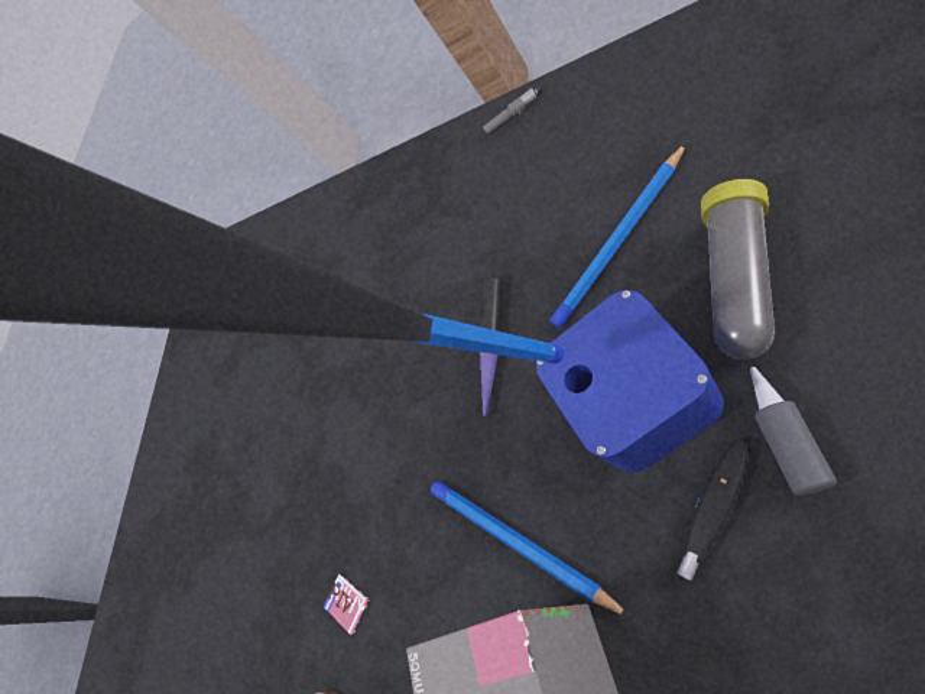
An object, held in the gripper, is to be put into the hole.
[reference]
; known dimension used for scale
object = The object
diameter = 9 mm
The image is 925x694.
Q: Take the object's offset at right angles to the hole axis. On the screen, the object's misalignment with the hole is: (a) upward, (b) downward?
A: (a) upward

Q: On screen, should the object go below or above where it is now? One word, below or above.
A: below

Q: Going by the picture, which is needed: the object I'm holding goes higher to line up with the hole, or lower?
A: lower

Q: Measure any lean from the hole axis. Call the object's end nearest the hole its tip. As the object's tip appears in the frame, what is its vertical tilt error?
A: Tip tilted up

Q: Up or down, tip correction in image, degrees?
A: Down 16.5°

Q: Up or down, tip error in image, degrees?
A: Up 16.5°
